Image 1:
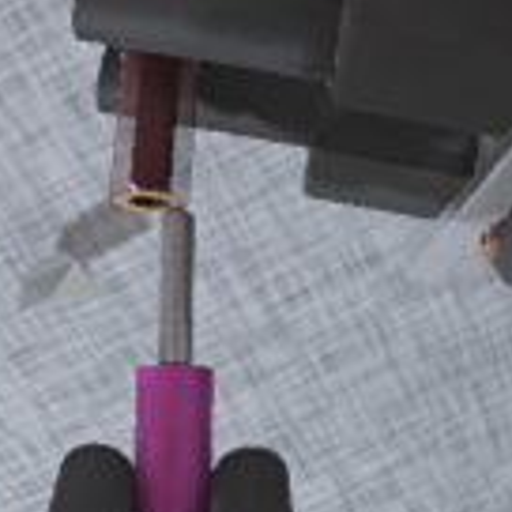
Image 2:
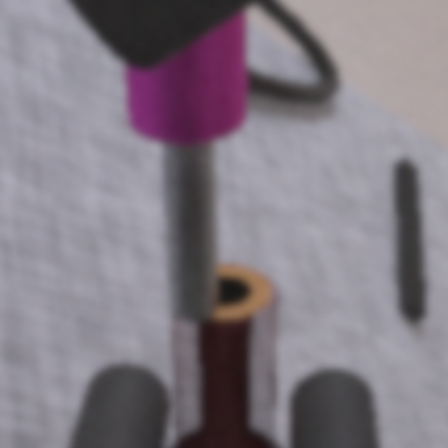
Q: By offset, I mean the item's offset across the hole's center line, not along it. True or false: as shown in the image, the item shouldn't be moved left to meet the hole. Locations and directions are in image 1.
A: False
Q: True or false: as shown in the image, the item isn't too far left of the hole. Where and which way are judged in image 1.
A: True
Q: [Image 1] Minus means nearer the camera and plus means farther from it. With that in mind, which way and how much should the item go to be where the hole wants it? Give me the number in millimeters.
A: -2 mm
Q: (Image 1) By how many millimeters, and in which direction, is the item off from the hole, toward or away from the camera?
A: 2 mm away from the camera
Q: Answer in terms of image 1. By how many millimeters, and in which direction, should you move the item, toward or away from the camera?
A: 2 mm toward the camera
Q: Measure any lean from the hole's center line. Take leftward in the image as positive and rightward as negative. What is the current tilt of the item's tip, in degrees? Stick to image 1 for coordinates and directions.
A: 3°
